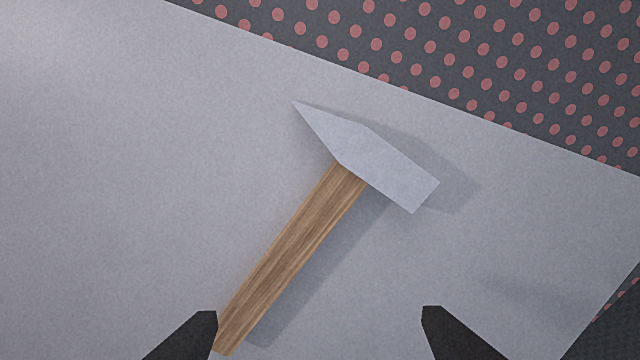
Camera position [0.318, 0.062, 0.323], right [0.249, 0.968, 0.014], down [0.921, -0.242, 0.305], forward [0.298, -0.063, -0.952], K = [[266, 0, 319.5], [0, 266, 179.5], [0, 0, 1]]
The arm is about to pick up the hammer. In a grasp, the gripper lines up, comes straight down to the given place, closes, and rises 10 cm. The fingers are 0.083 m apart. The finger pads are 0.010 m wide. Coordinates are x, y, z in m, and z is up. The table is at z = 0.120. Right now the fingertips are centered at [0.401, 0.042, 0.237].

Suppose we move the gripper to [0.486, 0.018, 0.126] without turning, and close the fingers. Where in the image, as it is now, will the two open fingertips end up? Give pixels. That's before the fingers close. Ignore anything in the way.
[270, 297] and [362, 295]

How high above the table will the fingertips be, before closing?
0.006 m

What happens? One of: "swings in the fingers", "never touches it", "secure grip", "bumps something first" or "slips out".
bumps something first

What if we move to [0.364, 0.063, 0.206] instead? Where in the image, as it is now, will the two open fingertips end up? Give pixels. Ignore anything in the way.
[253, 194] and [429, 190]

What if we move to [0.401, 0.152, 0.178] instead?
[428, 199] and [568, 196]

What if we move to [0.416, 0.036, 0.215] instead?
[232, 307] and [398, 304]

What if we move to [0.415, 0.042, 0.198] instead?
[250, 280] and [398, 277]

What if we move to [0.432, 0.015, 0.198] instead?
[216, 314] and [358, 311]

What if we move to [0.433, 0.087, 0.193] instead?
[335, 284] and [476, 281]

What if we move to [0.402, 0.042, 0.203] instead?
[240, 267] and [397, 264]
